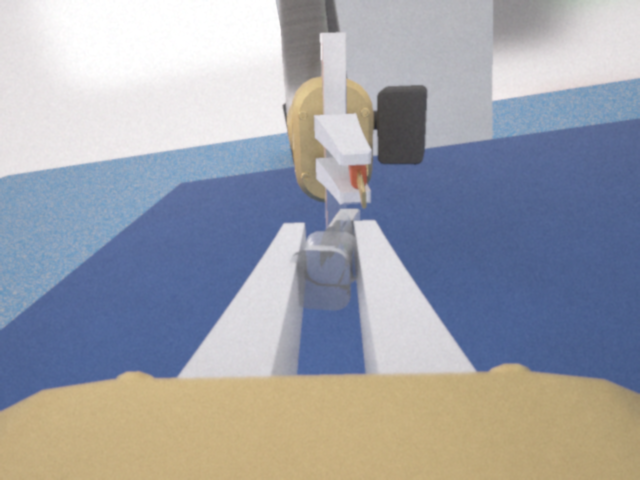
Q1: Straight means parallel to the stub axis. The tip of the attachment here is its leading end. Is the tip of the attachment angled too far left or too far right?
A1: Too far right

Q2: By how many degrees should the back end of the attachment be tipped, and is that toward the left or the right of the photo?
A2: 10°, toward the right.

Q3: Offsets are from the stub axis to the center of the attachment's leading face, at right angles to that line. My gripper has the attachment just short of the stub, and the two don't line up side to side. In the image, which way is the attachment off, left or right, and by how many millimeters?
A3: Left, 6 mm

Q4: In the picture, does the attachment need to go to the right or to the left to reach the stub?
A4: It needs to go to the right.

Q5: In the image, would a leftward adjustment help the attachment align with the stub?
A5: No

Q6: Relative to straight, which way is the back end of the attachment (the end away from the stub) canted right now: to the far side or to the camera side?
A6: Camera side
